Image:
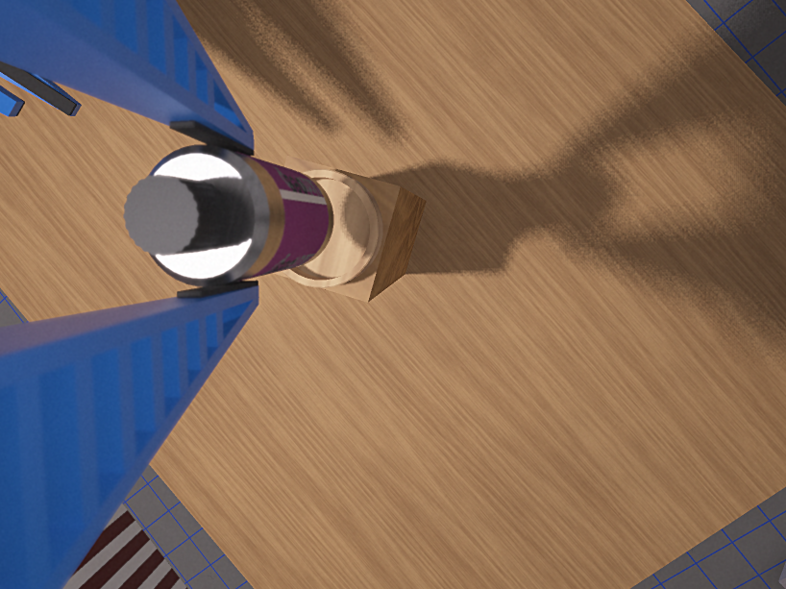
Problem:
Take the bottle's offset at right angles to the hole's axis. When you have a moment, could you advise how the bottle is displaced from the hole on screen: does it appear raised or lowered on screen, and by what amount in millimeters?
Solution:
Raised, 2.9 mm
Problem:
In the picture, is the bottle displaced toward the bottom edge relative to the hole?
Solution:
No
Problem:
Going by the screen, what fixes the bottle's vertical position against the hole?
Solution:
Bring it lower
